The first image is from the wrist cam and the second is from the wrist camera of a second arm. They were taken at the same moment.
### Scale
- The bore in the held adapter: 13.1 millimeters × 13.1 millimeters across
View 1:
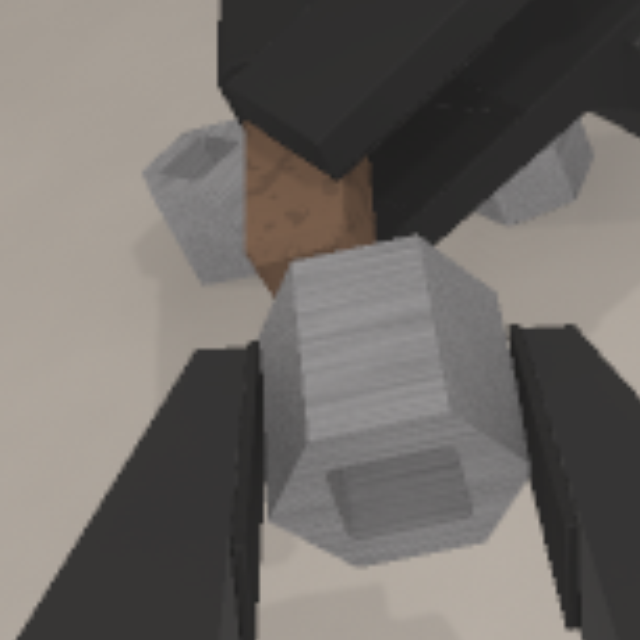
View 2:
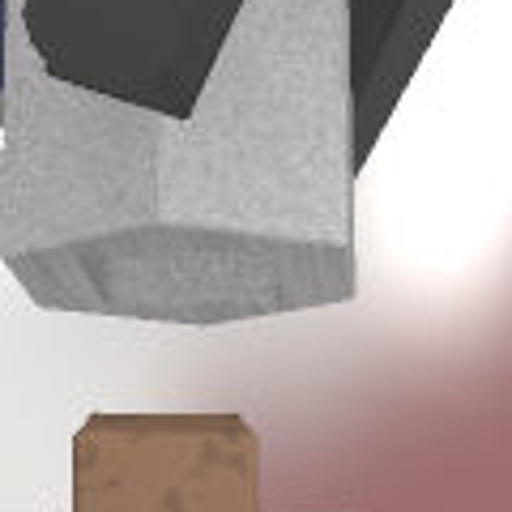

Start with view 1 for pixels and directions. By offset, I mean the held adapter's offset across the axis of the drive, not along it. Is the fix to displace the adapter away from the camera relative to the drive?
Yes
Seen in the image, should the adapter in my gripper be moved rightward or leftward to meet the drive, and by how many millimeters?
Leftward, 6.8 mm
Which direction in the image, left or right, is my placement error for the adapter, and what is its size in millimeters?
Right, 6.8 mm
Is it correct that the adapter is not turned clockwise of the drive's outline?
No
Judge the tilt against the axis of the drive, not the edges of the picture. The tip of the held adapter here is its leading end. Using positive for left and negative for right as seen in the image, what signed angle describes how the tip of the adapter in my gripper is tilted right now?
3°
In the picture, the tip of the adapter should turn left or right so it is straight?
right
